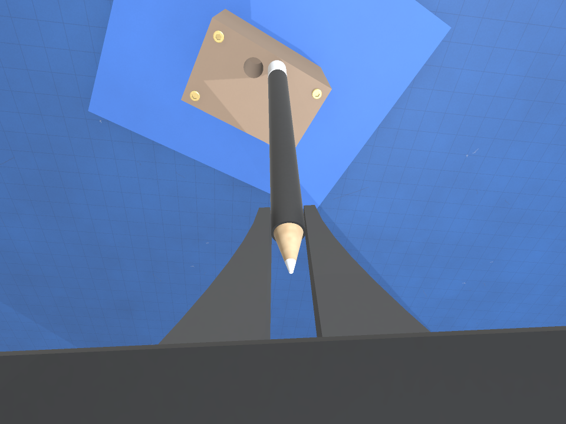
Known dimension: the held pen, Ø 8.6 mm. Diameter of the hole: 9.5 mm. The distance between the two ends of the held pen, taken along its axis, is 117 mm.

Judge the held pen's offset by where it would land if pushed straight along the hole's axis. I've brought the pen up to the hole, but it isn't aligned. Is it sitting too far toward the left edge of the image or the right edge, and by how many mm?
The right edge, 11.2 mm
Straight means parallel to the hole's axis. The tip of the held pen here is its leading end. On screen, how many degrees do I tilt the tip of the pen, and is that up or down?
9°, down
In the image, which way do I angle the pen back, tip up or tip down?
Tip down
